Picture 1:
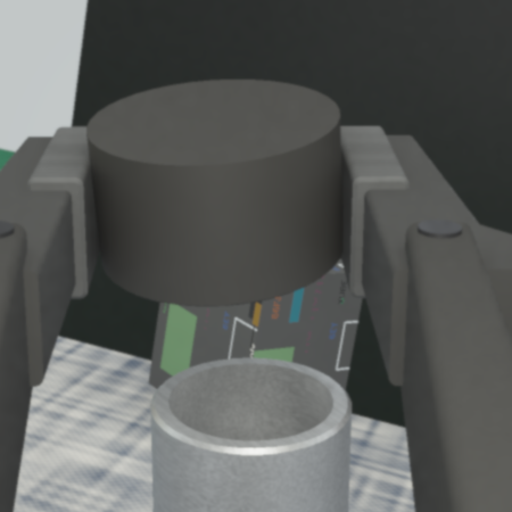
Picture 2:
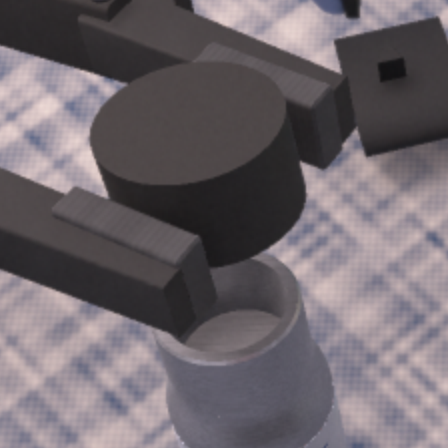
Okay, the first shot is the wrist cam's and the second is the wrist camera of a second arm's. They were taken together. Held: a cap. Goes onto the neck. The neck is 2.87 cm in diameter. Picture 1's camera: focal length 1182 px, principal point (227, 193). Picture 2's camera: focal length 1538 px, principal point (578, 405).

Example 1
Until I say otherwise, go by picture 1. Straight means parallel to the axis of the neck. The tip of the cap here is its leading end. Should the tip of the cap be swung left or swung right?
It should be swung left.
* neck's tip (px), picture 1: (250, 399)
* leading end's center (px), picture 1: (222, 249)
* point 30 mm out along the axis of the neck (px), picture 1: (251, 199)
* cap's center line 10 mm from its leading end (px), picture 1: (217, 182)
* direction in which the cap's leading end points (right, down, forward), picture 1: [0.06, 0.92, 0.39]
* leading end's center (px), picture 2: (214, 206)
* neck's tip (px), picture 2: (224, 303)
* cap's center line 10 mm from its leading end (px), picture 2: (200, 162)
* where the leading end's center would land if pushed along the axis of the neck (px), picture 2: (237, 289)
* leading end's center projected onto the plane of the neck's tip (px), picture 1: (223, 399)
